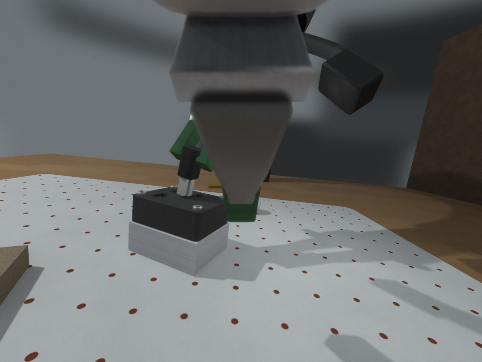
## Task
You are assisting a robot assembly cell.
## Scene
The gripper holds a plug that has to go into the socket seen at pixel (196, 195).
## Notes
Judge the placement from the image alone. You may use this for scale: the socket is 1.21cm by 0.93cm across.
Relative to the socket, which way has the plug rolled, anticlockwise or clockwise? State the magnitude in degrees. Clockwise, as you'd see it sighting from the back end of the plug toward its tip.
Hard to tell from this view: somewhere between 8.0° clockwise and 25.0° anticlockwise. A closer look or another angle would help.
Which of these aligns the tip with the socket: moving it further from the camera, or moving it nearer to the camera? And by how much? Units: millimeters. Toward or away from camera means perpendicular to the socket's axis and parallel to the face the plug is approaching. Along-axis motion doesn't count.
Unclear from this view: somewhere between 2.0 mm further and 16.0 mm further. I'd look again from closer, or from another side.
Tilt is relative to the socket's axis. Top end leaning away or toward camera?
toward
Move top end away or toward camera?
away
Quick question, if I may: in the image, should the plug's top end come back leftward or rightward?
It should come back 7.5° leftward.
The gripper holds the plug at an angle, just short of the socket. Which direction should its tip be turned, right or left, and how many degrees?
Right, 7.5 degrees
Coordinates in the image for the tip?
[184, 193]
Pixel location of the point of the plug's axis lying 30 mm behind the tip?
[191, 158]
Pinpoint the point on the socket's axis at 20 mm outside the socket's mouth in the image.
[198, 172]
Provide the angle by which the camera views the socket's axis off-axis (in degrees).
75.5°
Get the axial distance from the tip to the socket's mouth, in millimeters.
2.4 mm
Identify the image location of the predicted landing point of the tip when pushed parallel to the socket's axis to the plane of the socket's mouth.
[184, 196]
